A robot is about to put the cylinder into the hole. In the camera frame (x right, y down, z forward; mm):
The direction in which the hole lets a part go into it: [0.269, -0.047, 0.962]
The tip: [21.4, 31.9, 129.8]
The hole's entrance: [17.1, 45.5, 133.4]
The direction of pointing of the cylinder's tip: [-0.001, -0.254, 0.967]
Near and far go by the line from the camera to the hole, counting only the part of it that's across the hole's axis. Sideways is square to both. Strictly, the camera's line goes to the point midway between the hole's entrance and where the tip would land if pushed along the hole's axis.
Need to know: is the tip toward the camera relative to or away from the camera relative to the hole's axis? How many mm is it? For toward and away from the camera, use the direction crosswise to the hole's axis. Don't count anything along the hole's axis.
Toward, 14.6 mm

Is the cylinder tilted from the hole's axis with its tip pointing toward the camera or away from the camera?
Toward

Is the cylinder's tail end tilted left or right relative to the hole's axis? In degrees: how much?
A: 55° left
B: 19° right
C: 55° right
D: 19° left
B
